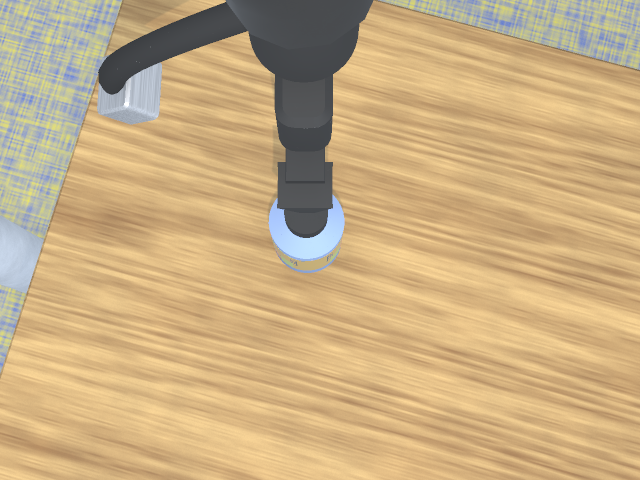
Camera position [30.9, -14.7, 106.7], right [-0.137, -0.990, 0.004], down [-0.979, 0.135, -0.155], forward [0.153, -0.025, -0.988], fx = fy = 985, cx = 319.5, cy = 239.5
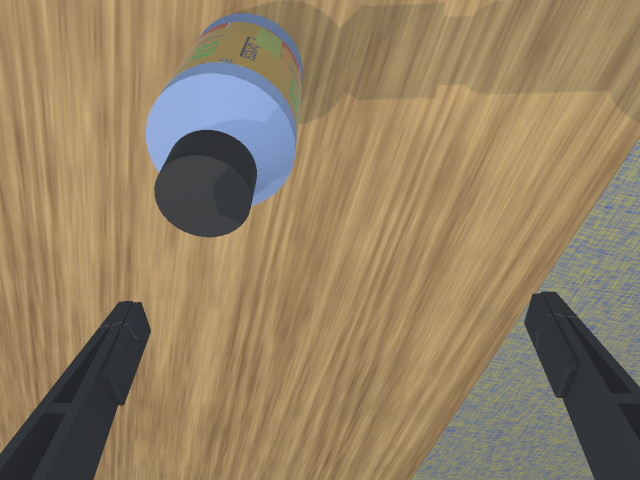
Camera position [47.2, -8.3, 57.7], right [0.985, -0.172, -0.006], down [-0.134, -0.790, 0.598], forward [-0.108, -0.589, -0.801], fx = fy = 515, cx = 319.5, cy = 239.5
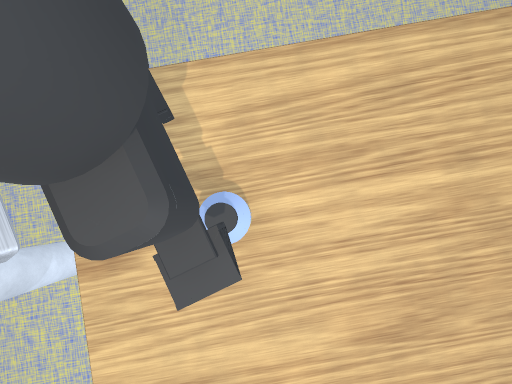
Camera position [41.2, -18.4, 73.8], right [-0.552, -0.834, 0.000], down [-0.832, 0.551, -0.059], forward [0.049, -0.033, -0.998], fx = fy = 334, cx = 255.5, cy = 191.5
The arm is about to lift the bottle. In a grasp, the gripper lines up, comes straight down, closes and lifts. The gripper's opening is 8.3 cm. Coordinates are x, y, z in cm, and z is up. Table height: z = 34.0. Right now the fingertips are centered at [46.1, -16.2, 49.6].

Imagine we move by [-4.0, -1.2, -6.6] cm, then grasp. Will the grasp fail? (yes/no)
yes
